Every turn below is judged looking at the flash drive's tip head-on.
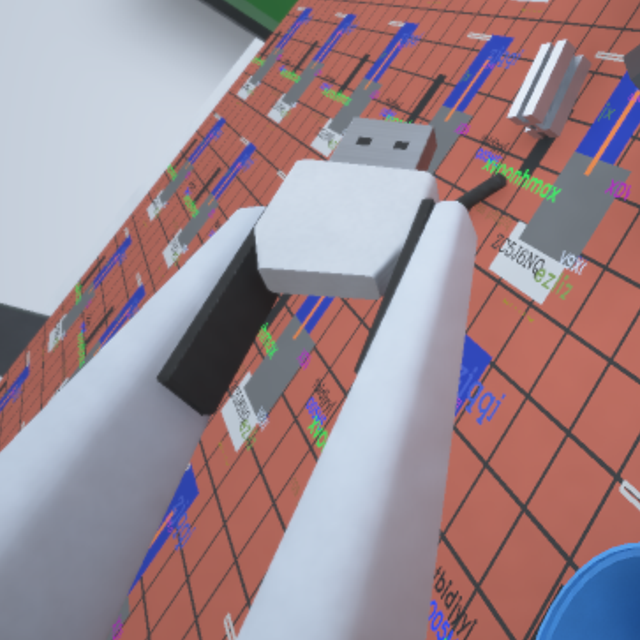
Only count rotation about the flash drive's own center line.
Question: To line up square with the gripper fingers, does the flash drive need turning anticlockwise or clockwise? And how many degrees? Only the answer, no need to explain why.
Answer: 11° clockwise
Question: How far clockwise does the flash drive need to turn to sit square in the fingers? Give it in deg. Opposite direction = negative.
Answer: 11
